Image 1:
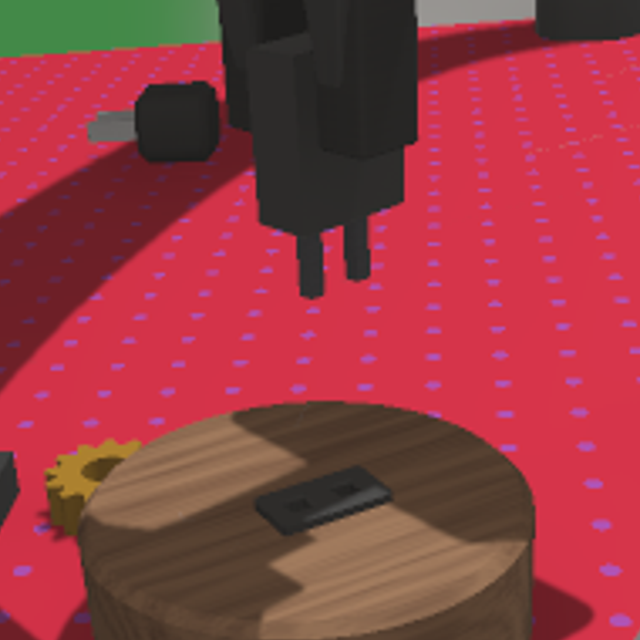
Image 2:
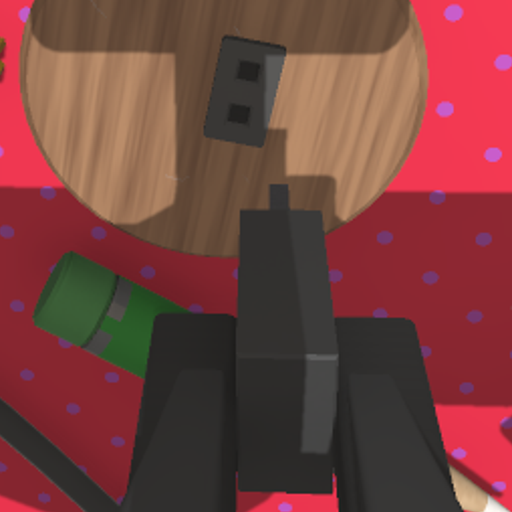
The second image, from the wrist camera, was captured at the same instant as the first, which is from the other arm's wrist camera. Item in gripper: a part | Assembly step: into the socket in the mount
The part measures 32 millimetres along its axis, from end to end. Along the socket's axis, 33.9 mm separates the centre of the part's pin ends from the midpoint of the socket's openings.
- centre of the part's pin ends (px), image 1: [335, 286]
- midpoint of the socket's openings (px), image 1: [322, 495]
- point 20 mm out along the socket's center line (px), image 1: [315, 372]
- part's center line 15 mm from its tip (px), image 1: [330, 174]
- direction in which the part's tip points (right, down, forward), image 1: [0.10, 0.85, 0.51]
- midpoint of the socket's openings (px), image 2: [243, 94]
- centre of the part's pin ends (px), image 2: [278, 219]
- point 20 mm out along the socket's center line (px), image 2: [241, 160]
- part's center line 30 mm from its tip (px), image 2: [285, 412]
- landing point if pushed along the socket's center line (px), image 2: [273, 93]
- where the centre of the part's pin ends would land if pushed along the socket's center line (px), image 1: [345, 506]

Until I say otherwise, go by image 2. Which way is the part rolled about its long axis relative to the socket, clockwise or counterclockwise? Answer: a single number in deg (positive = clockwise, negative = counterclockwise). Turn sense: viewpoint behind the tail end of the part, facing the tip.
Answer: -12

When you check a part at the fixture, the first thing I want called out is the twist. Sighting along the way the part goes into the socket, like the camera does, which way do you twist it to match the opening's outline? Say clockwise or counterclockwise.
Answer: clockwise

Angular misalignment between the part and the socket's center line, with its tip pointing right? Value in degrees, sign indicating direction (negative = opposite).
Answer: 0

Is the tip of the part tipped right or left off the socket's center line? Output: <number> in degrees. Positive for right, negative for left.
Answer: 0

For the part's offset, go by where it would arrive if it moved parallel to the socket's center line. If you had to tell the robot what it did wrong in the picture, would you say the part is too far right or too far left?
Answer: I'd say it's too far right.

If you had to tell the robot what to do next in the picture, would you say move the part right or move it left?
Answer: I'd say move it left.

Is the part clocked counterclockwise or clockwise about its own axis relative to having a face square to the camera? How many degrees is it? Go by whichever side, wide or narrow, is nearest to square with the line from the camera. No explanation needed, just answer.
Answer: clockwise, 2°

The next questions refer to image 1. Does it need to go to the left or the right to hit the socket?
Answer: left

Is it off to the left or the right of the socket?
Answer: right

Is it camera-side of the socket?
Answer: Yes.

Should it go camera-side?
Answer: No.
